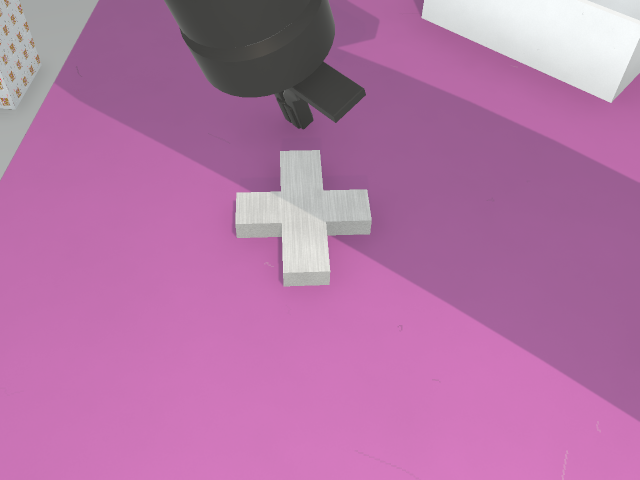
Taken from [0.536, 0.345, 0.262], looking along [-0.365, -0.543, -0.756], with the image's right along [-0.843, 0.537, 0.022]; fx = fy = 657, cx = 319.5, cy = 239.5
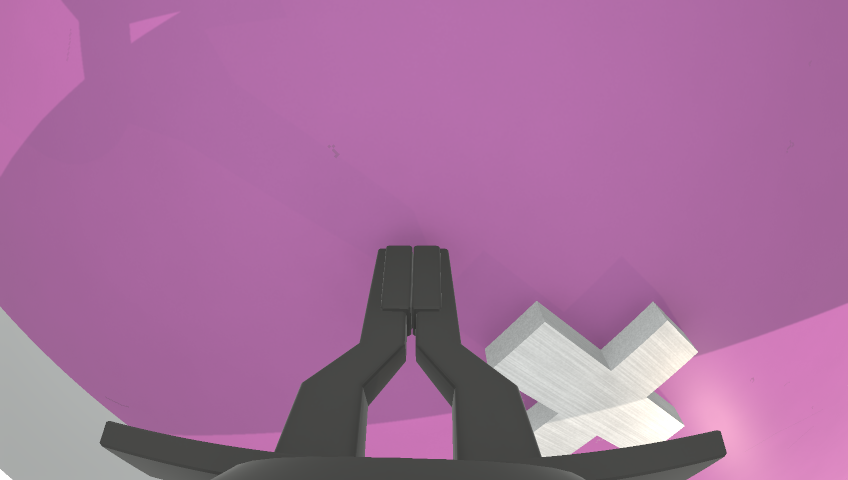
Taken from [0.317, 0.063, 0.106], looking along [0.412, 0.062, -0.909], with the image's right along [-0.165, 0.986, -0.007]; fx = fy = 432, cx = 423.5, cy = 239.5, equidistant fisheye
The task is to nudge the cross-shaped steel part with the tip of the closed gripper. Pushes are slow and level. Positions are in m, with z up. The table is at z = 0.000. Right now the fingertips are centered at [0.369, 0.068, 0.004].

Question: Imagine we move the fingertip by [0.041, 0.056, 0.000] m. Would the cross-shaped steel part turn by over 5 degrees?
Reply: Yes.

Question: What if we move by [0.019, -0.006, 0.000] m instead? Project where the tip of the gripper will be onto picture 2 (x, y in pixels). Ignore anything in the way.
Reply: [381, 314]

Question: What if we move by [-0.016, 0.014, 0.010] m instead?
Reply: [483, 229]
